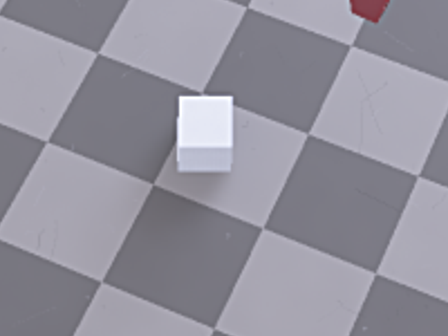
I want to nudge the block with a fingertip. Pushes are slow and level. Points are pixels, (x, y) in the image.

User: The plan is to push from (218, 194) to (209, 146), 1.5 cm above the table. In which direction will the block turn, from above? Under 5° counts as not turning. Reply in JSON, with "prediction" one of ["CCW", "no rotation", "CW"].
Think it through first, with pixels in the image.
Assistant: In the image, it goes mostly up.
The center of mass is at (204, 134). Projected to the push's height, it's at (205, 129).
The push's line passes through the center of mass.
Pushing up, through the center of mass, slides it with almost no turn.
Answer: {"prediction": "no rotation"}
